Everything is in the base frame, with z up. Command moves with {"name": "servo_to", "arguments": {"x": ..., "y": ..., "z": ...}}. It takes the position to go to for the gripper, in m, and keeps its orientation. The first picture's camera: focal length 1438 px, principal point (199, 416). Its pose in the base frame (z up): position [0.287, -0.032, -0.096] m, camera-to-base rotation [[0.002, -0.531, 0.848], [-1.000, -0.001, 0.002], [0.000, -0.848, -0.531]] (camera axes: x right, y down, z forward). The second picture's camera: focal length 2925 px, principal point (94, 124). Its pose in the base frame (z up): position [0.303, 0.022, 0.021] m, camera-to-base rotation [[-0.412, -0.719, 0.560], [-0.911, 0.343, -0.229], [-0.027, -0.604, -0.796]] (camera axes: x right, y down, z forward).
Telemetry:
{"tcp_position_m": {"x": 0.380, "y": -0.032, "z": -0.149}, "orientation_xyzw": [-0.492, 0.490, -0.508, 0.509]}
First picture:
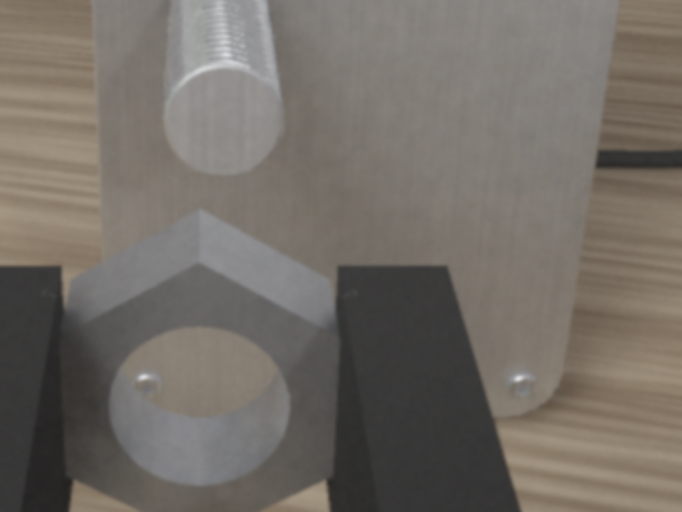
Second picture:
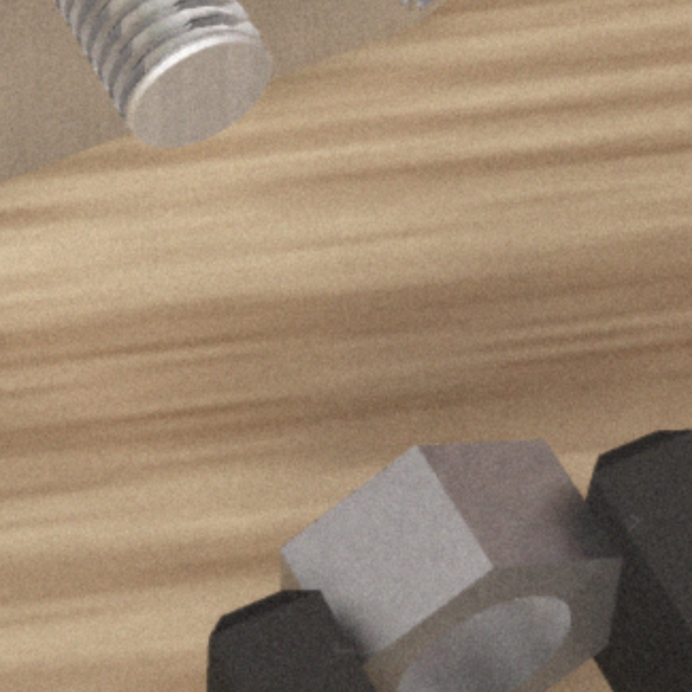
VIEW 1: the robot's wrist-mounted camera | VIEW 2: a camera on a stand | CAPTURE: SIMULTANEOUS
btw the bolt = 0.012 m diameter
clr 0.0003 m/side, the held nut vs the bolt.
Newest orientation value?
[-0.492, 0.490, -0.508, 0.509]
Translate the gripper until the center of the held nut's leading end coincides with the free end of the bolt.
{"name": "servo_to", "arguments": {"x": 0.416, "y": -0.034, "z": -0.145}}
